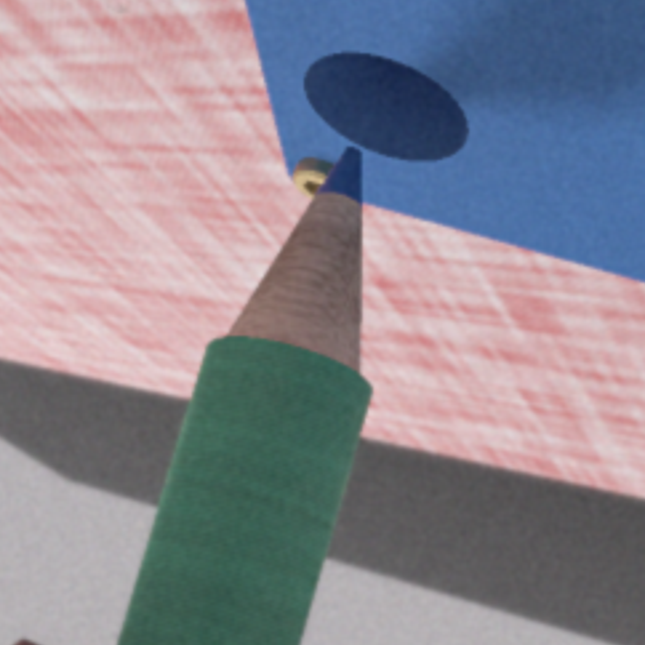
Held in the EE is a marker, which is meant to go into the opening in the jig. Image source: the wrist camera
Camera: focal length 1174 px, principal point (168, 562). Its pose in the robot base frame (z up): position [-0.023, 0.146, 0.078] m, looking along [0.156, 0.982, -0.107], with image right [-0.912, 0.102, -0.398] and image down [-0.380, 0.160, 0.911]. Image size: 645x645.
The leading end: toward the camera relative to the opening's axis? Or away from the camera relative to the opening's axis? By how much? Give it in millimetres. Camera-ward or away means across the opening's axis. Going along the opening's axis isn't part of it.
Away, 0.4 mm
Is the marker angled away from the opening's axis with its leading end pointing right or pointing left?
Left
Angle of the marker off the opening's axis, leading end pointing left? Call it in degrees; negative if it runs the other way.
+7
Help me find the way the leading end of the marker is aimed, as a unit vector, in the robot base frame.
[0.12, -0.04, -0.99]
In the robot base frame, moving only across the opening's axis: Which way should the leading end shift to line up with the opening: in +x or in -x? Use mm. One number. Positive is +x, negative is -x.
-1.1
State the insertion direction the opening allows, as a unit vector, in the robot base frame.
[0.00, 0.00, -1.00]
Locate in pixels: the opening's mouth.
(384, 110)
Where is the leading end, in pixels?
(353, 151)
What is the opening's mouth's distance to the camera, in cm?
11.2 cm
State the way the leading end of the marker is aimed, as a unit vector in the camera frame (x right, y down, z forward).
[0.29, -0.95, 0.09]
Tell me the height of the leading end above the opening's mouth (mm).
4.4 mm
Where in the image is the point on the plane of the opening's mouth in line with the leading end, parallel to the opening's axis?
(372, 107)
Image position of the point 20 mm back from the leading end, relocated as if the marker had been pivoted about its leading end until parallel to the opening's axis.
(264, 355)
